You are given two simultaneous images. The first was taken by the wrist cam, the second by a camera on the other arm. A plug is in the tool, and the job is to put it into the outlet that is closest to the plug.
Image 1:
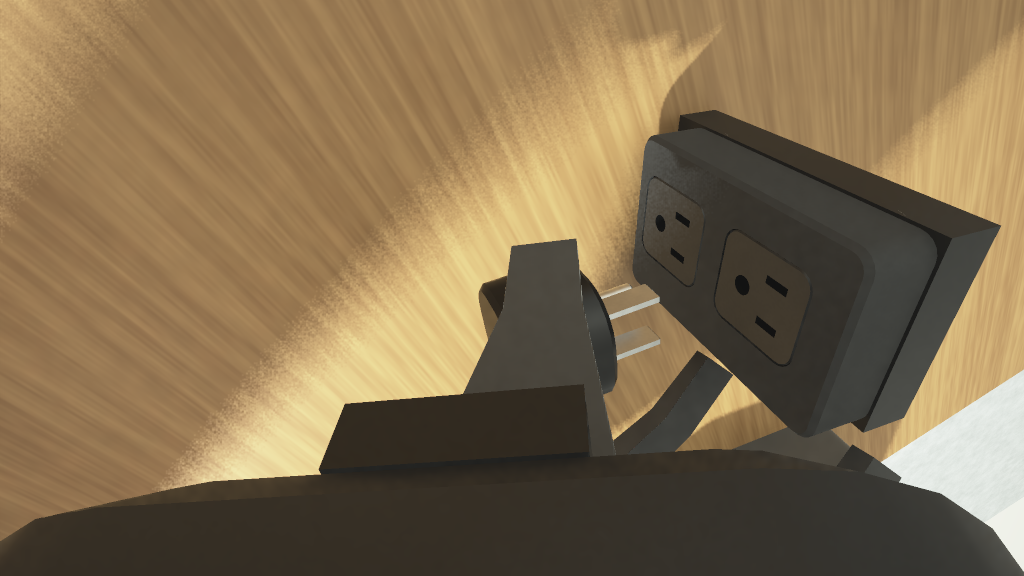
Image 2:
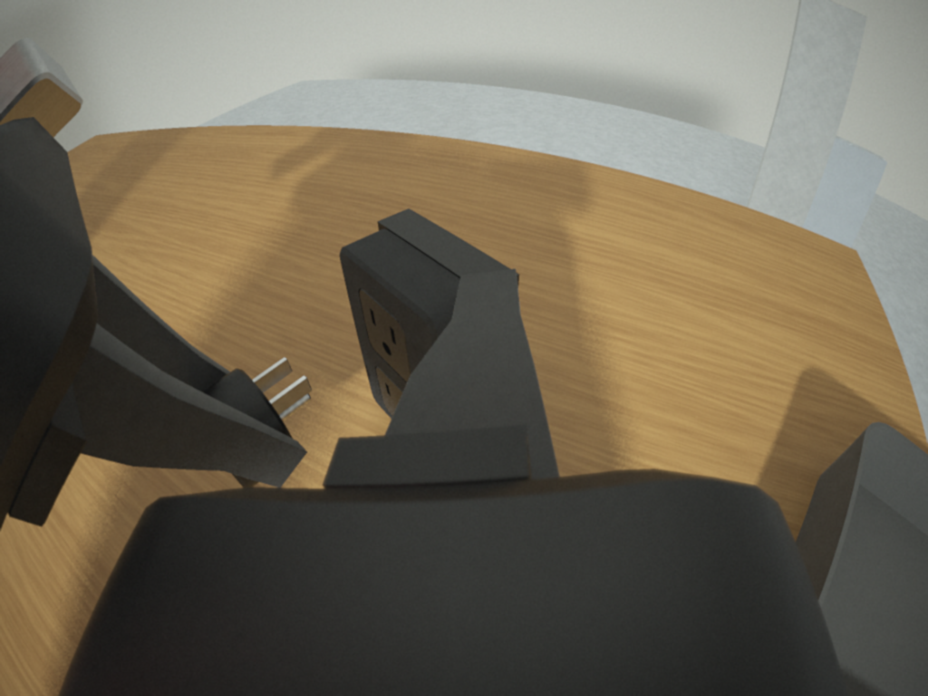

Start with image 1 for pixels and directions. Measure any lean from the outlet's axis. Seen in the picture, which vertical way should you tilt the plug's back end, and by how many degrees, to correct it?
Up, 5°

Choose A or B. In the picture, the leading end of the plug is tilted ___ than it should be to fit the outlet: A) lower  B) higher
B

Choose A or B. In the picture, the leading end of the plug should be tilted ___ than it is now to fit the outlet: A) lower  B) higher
A

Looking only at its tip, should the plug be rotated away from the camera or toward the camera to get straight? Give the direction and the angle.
Away from the camera, 5°

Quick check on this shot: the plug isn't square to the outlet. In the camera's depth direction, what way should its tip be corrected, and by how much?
Away from the camera, 5°

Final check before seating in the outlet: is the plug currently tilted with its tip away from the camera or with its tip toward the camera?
It is tilted with its tip 5° toward the camera.

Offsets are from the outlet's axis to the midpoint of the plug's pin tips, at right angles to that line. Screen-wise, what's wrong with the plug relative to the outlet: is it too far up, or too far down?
It's too far up on the screen.
